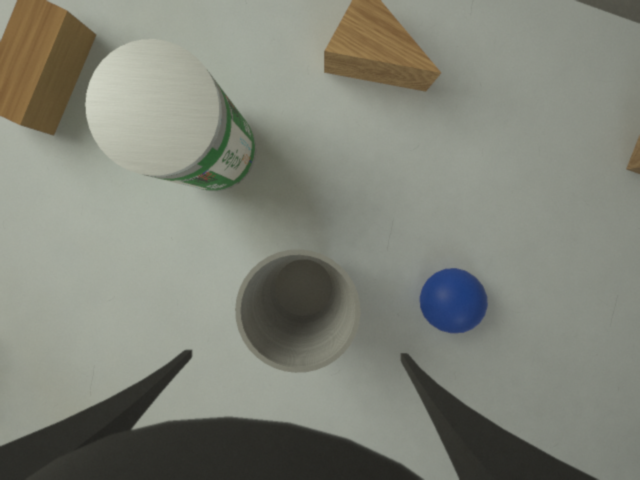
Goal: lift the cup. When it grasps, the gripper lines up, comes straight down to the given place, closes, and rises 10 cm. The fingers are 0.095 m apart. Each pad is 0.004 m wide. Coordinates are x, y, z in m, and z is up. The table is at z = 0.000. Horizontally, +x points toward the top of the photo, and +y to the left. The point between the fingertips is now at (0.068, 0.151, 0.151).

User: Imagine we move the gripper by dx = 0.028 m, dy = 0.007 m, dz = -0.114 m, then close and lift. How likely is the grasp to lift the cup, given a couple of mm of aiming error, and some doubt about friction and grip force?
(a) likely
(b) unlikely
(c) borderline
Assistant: c
